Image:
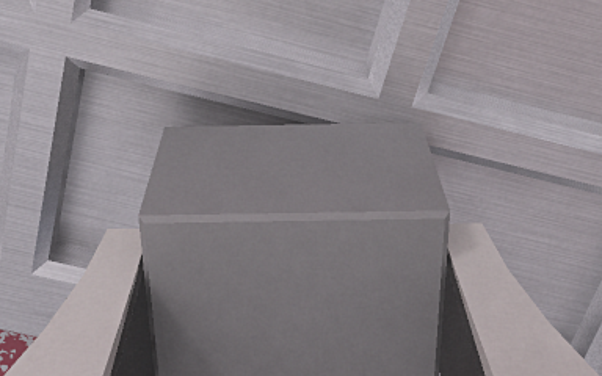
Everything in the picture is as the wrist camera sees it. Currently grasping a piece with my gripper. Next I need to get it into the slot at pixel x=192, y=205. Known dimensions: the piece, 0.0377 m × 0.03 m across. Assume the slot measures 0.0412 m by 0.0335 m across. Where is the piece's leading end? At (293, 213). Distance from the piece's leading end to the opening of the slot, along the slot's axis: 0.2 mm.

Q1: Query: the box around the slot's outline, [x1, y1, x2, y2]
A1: [45, 72, 351, 320]
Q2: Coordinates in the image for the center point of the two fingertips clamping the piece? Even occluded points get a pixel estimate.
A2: (294, 273)
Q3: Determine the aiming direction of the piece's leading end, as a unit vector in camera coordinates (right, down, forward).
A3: [0.00, -0.47, 0.88]
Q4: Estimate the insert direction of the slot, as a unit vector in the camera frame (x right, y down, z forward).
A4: [0.00, -0.47, 0.88]
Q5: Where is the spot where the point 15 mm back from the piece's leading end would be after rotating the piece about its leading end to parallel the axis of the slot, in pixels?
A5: (294, 261)
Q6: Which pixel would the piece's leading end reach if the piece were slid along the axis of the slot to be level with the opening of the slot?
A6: (293, 212)
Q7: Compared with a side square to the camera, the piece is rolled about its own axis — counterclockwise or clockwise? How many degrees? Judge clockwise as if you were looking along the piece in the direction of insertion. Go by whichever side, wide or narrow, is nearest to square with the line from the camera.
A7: 0.0 deg
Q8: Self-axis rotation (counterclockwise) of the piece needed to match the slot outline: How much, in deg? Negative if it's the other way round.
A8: -15.6
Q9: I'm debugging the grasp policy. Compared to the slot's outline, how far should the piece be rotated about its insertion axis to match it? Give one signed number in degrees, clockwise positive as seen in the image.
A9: 15.6°
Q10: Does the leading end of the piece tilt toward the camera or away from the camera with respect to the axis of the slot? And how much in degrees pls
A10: 0.0 deg
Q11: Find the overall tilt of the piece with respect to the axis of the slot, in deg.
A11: 0.0
